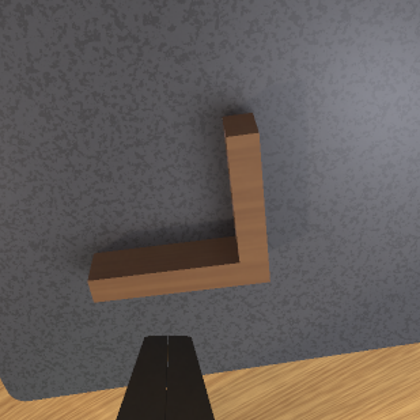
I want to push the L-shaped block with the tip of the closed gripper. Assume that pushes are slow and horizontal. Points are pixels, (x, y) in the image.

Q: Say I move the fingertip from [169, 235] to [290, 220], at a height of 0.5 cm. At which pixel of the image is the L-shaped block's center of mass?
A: [206, 236]

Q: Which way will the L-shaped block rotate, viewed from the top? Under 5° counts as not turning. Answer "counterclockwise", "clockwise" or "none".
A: none
